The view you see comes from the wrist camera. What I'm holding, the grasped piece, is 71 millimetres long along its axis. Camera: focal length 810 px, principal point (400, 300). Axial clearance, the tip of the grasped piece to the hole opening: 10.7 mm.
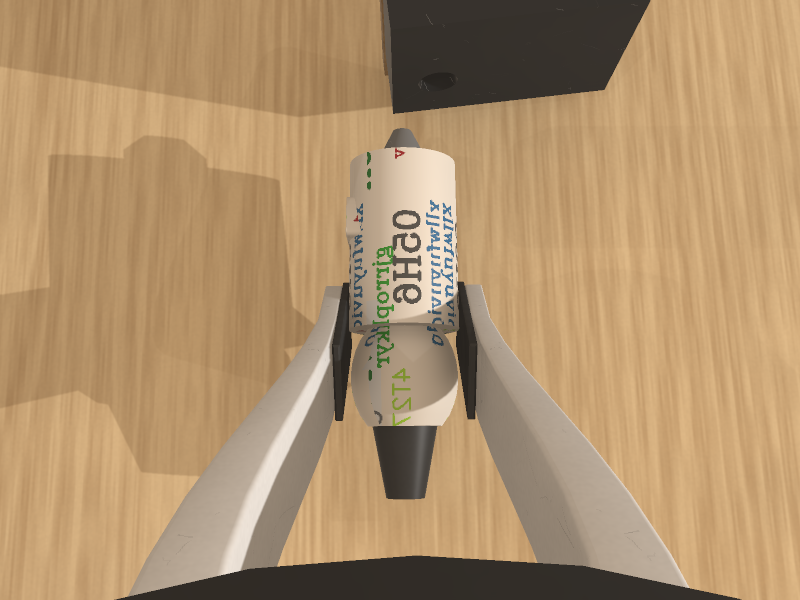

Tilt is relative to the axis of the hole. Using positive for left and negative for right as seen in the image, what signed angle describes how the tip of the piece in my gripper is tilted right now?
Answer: -7°

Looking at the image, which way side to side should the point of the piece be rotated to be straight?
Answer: Left

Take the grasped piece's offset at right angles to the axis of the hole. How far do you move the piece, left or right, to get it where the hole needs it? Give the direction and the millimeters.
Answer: 8 mm right

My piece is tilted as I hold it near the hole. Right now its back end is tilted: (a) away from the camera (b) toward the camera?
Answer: a

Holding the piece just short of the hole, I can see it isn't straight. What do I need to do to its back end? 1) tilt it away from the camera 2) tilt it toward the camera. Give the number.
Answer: 2

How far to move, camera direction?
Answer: 3 mm away from the camera.

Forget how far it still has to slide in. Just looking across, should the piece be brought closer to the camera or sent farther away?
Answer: farther away

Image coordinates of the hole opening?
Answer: (437, 82)

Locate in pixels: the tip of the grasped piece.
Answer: (402, 131)

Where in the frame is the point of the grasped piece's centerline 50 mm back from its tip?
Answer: (404, 383)

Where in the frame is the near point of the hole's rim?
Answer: (437, 72)

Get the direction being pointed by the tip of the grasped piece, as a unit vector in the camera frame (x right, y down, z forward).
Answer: [-0.01, -0.99, 0.16]

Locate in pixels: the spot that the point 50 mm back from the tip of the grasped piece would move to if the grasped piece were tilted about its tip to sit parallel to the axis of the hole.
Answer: (434, 380)

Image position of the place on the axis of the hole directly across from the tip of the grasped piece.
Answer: (444, 130)

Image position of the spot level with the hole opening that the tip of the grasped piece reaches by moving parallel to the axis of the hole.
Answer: (395, 82)
